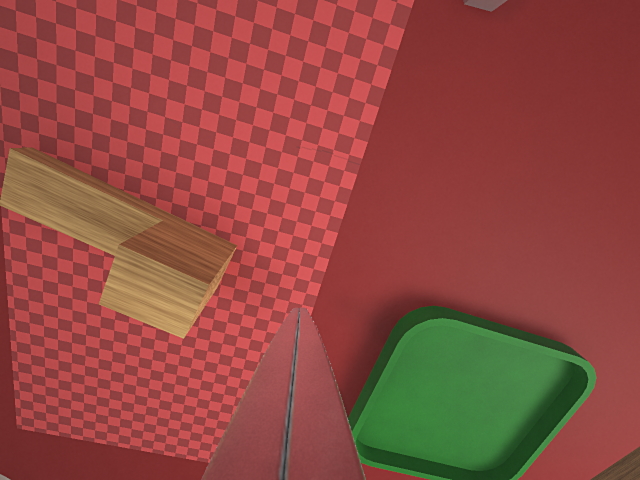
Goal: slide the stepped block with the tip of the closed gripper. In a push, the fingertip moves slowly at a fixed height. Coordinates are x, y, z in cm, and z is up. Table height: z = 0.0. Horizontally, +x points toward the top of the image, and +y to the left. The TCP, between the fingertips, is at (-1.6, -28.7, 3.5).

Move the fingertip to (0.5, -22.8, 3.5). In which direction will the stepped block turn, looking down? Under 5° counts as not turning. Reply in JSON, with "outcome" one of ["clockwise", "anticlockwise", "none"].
{"outcome": "none"}

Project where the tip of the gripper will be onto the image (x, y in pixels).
(188, 277)

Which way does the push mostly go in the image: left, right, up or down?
left

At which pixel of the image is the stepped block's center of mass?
(148, 250)
